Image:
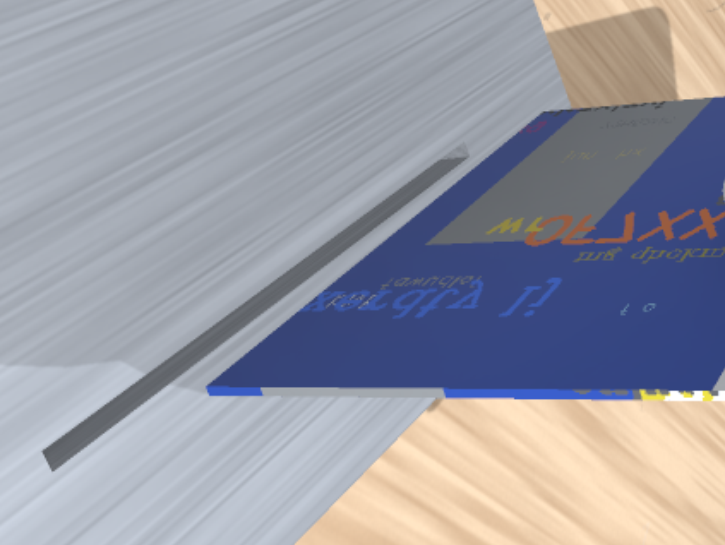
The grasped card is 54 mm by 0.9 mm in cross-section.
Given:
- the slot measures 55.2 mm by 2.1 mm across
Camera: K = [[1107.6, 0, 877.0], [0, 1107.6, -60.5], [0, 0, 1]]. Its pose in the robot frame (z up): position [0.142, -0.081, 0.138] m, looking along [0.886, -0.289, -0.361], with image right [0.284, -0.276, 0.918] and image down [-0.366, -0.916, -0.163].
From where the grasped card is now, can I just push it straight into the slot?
No. Tilt the grasped card's rear end 4° towards the camera, pivoting on its tip. Shift the grasped card 4 mm down in the image and 6 mm towards the camera. Then slide it straight in.

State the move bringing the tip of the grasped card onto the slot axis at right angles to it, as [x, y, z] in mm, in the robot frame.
[-7.0, -0.3, 0.0]

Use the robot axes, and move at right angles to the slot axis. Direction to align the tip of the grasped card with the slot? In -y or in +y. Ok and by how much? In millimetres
0 mm

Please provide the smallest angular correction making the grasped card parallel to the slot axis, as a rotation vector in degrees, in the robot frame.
[-4, -2, 0]

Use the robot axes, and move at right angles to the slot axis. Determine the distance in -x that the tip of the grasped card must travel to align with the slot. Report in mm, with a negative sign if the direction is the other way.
+7

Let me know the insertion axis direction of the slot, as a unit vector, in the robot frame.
[0.00, 0.00, -1.00]

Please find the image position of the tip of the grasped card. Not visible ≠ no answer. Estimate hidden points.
(409, 224)

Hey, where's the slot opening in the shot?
(301, 272)

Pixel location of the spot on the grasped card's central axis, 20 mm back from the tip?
(566, 216)

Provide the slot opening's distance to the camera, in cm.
13.7 cm

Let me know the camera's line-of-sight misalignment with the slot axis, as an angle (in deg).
40

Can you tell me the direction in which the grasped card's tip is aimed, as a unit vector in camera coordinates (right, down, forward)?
[-0.94, 0.12, 0.31]

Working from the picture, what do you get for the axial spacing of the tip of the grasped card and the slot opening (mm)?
9

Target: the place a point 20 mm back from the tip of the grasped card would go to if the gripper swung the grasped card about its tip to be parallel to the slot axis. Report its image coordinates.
(558, 210)

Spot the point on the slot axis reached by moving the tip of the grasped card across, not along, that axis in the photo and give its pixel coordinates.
(365, 267)

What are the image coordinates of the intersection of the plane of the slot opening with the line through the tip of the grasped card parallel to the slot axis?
(347, 230)
